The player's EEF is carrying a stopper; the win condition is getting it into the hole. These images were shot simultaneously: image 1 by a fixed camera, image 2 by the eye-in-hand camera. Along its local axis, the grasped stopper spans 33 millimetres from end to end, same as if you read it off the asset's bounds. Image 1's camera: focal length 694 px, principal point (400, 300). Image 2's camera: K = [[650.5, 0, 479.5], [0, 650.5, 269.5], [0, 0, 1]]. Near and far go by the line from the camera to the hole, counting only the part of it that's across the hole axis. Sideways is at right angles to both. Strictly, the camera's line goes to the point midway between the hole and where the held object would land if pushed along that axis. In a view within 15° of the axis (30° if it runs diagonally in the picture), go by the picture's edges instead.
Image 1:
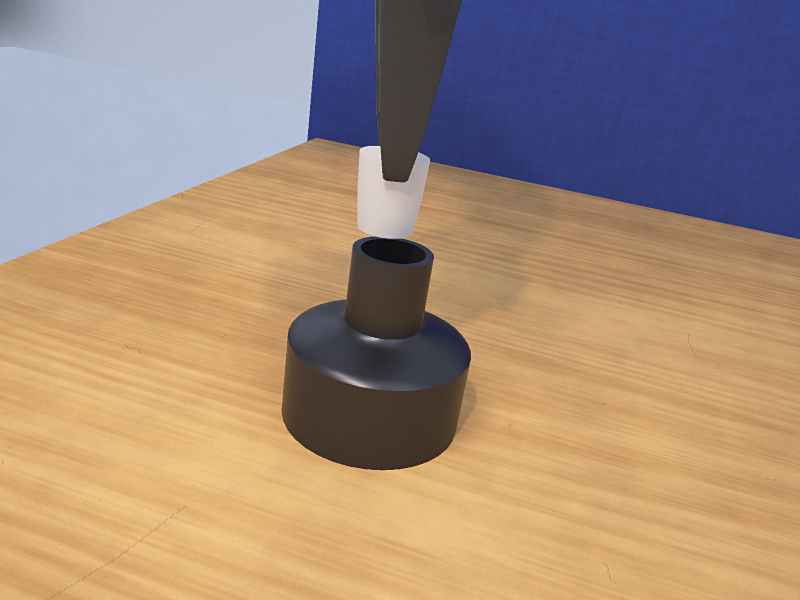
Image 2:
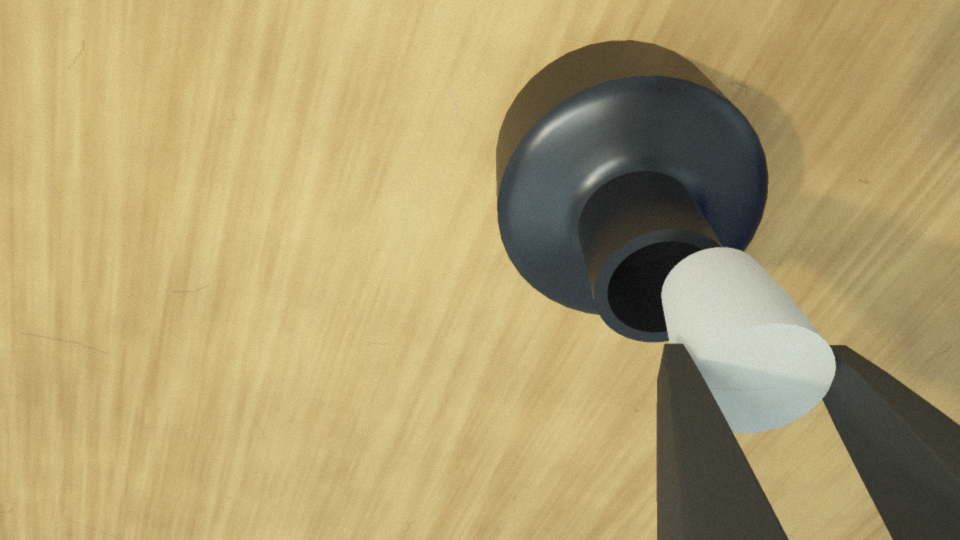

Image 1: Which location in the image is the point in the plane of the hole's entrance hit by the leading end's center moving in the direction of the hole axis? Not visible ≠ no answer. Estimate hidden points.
(383, 241)
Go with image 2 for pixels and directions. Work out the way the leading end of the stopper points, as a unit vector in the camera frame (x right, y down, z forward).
[0.01, -0.54, 0.84]
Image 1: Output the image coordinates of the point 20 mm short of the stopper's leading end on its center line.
(390, 184)
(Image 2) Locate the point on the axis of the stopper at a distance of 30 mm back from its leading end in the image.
(753, 371)
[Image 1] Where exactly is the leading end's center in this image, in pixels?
(384, 228)
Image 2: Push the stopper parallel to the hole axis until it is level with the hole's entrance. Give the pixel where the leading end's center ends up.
(704, 275)
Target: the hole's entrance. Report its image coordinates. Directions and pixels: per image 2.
(662, 288)
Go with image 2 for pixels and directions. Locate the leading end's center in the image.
(711, 289)
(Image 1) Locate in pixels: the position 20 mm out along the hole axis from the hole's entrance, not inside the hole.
(399, 206)
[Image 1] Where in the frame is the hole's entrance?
(393, 250)
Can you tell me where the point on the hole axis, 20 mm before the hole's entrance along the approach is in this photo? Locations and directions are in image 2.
(682, 337)
